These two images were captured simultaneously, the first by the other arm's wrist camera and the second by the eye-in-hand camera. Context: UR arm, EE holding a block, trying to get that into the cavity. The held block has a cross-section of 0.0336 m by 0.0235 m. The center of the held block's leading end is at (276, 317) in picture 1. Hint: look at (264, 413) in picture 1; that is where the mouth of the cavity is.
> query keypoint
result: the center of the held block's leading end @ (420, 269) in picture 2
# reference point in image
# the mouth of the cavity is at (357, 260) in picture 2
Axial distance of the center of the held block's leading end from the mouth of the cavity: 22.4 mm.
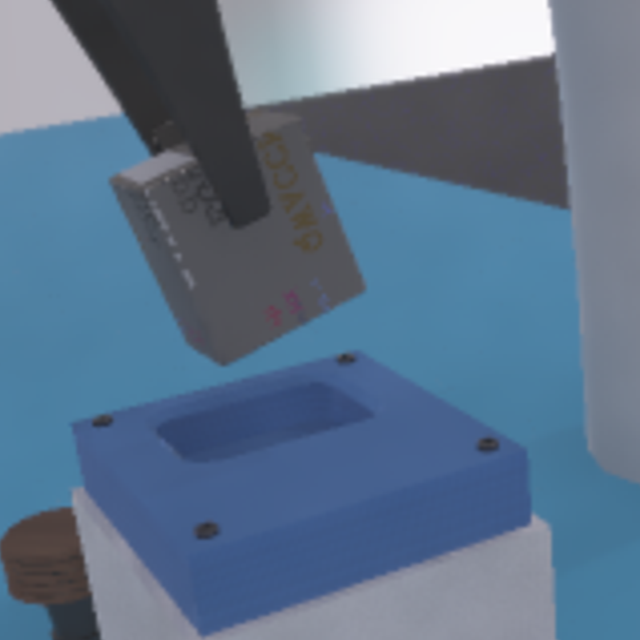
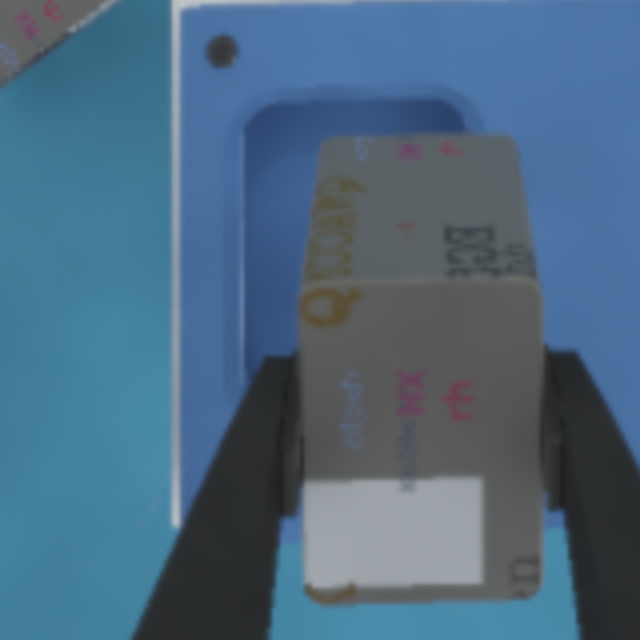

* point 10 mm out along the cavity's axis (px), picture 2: (359, 275)

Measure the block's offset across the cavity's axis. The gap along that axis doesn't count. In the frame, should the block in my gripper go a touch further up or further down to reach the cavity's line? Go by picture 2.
down

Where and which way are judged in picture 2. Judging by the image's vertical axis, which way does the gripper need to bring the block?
Down
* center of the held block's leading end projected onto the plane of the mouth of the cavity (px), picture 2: (409, 234)
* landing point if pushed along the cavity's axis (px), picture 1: (290, 419)
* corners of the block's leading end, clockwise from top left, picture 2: (318, 135), (518, 131), (519, 399), (323, 403)
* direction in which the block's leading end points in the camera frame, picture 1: [0.32, 0.84, 0.44]
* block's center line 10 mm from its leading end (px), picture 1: (256, 272)

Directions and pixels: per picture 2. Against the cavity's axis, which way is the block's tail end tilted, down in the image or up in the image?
down

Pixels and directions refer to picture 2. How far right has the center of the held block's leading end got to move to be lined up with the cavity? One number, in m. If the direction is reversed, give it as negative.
-0.0069

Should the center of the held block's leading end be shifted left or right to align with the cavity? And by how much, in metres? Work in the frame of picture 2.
0.0069 m left
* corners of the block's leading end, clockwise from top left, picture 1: (184, 344), (323, 271), (371, 289), (223, 368)

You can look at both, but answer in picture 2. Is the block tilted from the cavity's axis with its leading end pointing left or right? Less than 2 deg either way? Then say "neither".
right

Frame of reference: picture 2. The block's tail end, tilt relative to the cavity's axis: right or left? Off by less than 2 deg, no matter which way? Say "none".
left
